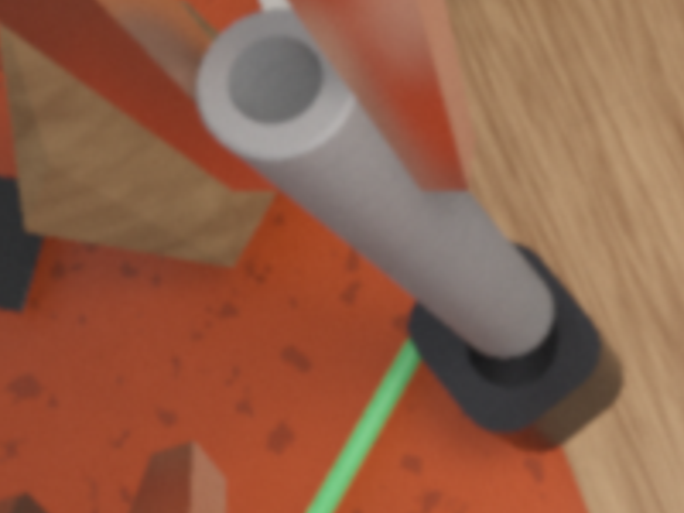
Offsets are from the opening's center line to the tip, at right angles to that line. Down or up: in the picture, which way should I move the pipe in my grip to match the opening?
down
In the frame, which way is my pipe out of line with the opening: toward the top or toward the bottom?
top
